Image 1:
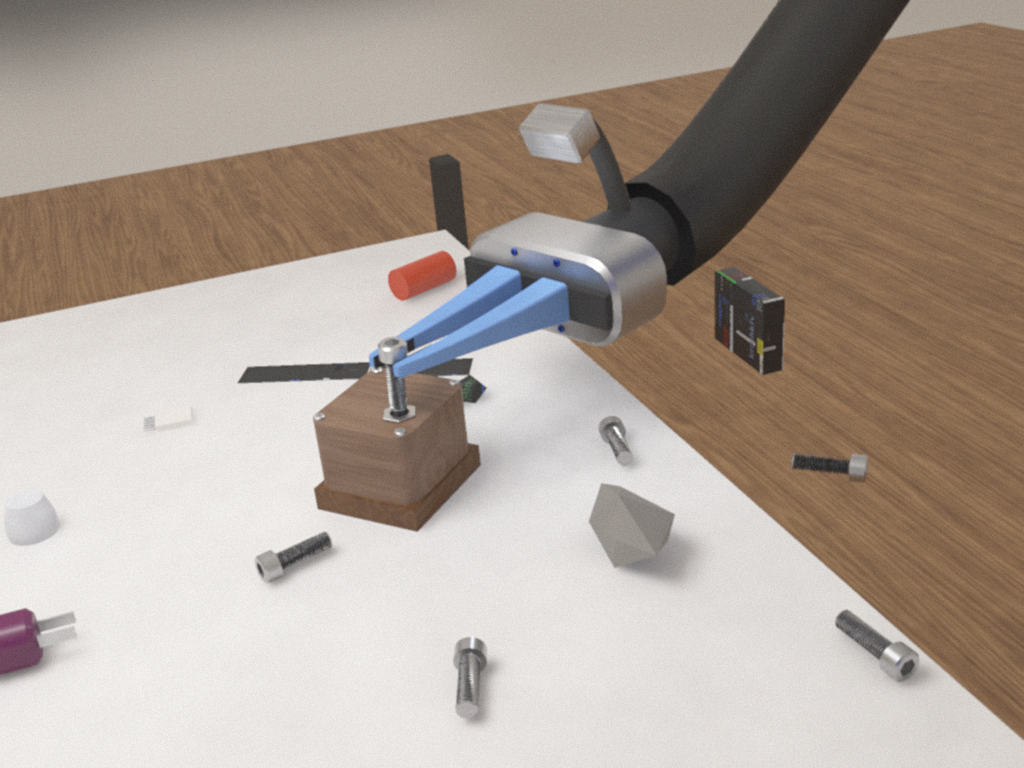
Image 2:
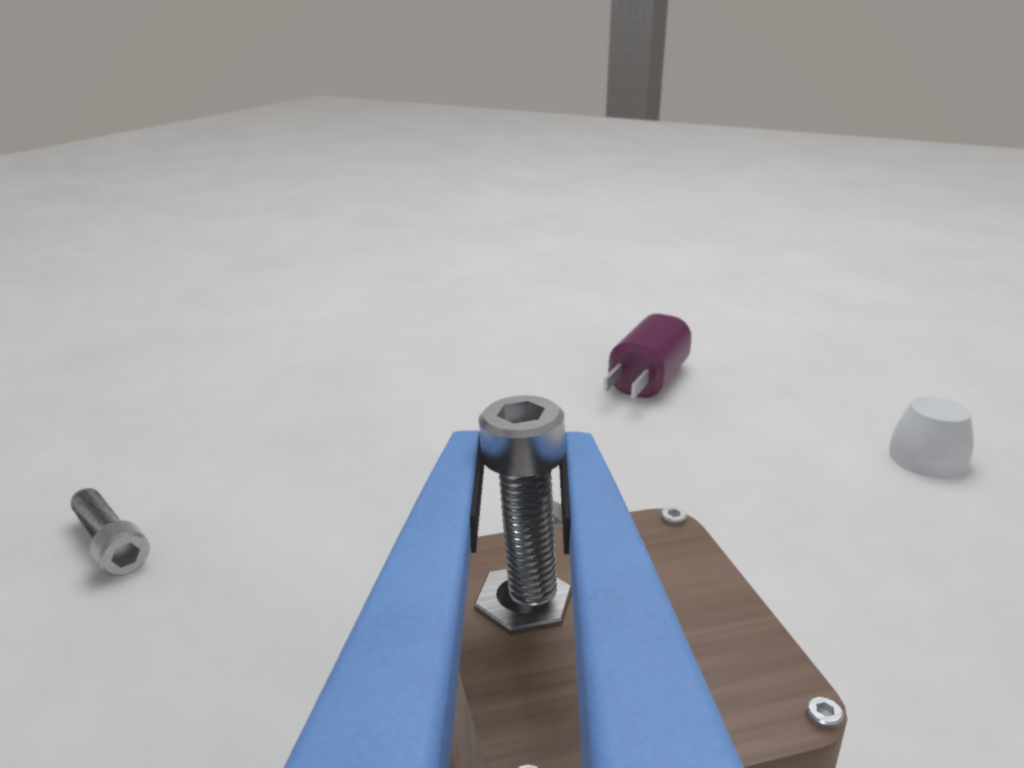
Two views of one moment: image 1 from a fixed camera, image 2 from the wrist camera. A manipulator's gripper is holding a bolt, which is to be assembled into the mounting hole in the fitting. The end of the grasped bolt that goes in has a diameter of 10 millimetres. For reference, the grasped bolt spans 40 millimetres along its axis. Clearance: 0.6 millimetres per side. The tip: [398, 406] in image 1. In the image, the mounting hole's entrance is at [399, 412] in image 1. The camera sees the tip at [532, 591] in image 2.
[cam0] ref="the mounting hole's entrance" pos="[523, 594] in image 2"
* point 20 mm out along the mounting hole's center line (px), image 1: [394, 380]
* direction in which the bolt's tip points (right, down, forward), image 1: [0.04, 0.86, 0.50]
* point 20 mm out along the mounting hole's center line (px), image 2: [524, 512]
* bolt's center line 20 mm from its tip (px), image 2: [527, 507]
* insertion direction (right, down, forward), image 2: [0.00, 0.90, 0.44]
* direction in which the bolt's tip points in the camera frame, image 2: [0.06, 0.90, 0.43]
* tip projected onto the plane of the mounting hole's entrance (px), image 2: [532, 599]
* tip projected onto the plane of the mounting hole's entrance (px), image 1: [399, 410]
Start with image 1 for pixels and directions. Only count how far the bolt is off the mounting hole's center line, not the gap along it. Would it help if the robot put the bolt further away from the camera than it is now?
No
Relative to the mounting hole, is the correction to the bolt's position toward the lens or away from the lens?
Toward the lens
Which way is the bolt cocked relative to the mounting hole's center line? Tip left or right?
left
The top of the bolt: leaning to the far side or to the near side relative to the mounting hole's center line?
near side
